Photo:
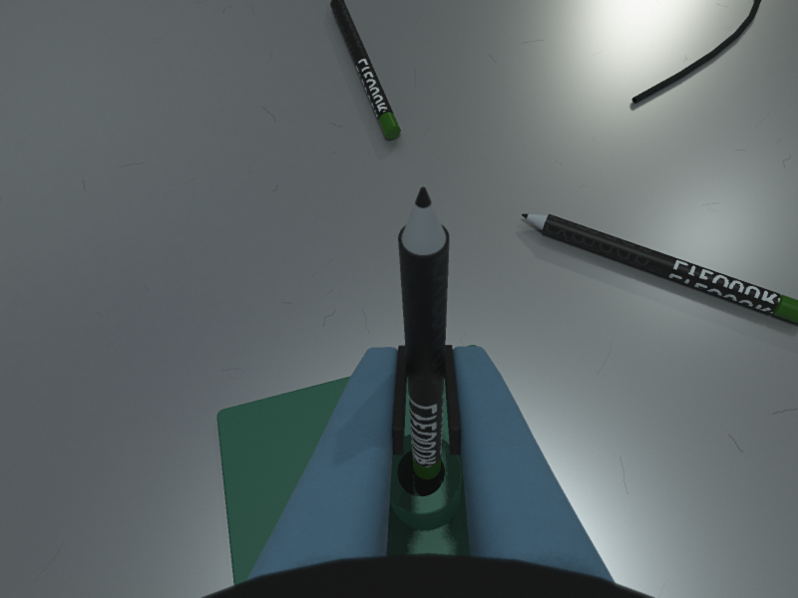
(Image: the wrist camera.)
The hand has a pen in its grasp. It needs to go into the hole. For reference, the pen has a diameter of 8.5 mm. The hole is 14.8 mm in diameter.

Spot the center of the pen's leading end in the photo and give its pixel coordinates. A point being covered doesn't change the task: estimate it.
(426, 466)
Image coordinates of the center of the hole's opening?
(421, 471)
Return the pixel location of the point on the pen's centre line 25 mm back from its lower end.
(426, 435)
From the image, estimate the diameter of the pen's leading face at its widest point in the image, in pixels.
21
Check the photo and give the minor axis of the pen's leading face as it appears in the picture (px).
20
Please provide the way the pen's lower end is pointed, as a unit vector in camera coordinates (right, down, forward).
[0.04, 0.58, 0.82]
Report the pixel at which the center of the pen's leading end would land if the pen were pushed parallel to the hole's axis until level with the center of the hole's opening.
(426, 467)
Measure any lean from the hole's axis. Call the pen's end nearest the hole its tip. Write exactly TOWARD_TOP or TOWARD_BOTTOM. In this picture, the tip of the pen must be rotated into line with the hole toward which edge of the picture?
TOWARD_TOP
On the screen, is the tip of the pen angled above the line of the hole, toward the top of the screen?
No
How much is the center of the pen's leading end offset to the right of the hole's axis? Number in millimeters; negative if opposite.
+1.9
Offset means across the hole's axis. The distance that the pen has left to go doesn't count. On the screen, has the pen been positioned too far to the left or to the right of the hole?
It has been positioned too far to the right.
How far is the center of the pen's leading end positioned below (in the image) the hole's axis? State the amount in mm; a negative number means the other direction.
-1.4
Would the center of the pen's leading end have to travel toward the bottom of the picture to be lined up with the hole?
Yes
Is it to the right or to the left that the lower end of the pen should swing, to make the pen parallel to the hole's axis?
Right
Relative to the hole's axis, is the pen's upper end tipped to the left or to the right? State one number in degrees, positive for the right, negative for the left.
+2
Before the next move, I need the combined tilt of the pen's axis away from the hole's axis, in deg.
7
